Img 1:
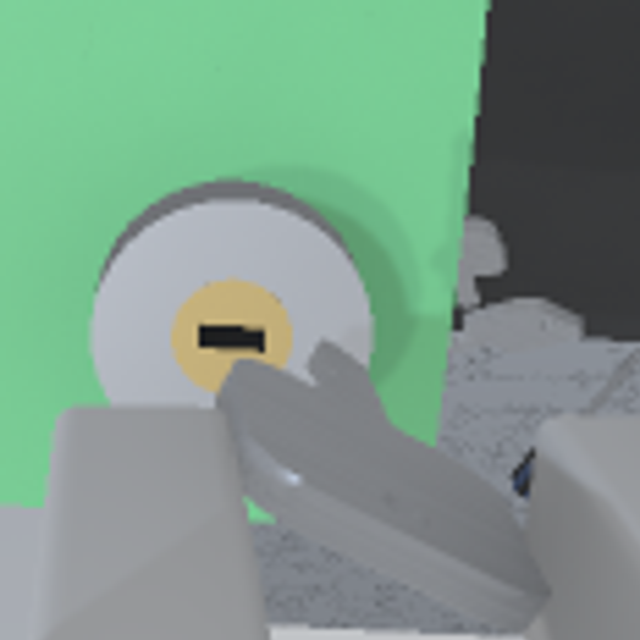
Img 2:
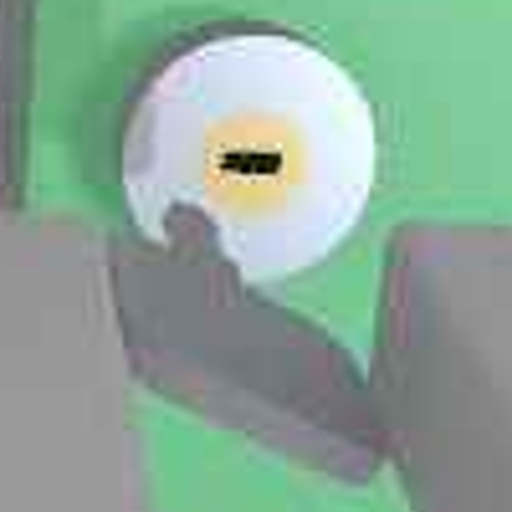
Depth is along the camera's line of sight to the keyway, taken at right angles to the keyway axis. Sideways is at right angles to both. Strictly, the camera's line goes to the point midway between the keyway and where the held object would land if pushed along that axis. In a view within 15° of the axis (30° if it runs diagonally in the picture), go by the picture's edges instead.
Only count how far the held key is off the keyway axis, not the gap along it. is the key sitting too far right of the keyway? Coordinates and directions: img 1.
yes
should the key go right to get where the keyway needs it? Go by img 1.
no
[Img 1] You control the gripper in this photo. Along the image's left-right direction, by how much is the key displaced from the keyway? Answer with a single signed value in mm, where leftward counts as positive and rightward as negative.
-9 mm
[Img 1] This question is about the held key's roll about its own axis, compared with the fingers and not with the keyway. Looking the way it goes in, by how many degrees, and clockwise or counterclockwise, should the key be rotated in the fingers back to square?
It should be rotated 26° counterclockwise back to square.
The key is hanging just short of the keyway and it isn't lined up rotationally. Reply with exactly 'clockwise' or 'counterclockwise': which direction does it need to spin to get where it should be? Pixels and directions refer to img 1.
counterclockwise
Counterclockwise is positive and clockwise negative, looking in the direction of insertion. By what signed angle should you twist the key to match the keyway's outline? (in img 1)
+24°
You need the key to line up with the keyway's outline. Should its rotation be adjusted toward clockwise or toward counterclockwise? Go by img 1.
It should be adjusted toward counterclockwise.
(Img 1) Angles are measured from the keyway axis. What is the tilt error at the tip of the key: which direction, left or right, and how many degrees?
Left, 2°
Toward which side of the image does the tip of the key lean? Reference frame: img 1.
Left
